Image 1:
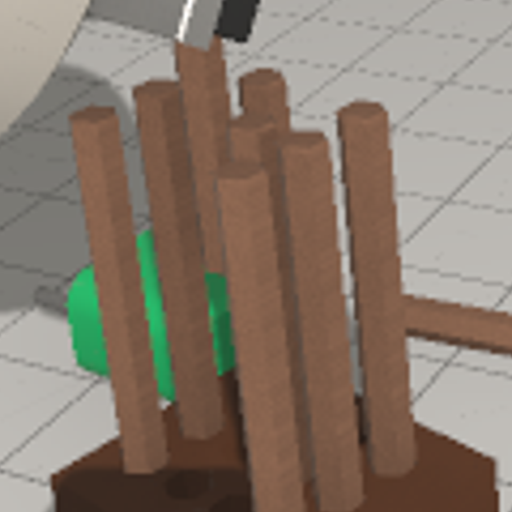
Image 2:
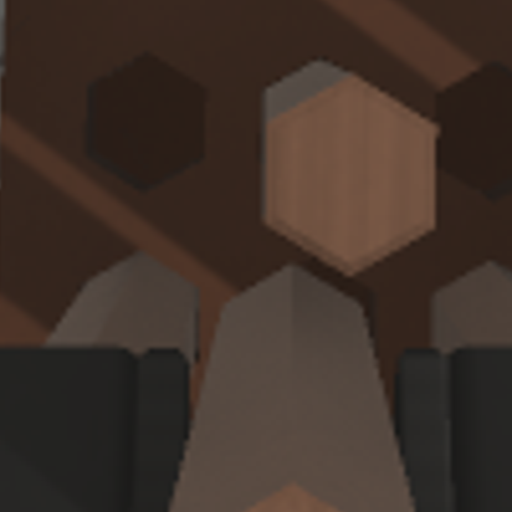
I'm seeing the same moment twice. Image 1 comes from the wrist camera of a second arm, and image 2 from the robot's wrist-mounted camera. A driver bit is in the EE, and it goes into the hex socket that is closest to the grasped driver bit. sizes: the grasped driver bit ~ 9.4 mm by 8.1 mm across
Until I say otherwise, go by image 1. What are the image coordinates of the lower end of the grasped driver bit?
x=226, y=264

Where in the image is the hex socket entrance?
x=245, y=448

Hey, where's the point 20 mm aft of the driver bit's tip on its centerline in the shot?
x=213, y=167

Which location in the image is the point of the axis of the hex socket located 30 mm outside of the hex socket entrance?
x=228, y=312

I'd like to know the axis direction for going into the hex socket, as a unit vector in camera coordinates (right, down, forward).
[0.06, 0.92, 0.38]

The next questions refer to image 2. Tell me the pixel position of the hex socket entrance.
x=315, y=328

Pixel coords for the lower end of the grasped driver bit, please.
x=292, y=345

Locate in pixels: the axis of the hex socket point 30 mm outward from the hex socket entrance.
x=324, y=378

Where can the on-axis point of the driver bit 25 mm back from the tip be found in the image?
x=292, y=399

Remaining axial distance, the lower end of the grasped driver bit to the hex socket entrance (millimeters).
38.1 mm

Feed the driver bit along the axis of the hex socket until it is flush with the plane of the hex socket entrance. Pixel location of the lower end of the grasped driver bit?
x=286, y=287

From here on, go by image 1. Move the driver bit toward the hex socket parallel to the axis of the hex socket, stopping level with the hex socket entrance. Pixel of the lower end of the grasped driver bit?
x=248, y=437

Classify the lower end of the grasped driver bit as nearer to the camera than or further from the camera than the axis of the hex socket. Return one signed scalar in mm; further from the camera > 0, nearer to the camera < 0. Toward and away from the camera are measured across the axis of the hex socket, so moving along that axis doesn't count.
+3.4

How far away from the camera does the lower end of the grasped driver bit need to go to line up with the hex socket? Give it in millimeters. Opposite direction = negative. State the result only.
-3.4

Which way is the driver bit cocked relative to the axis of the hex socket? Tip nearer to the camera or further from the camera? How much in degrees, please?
0.5° nearer
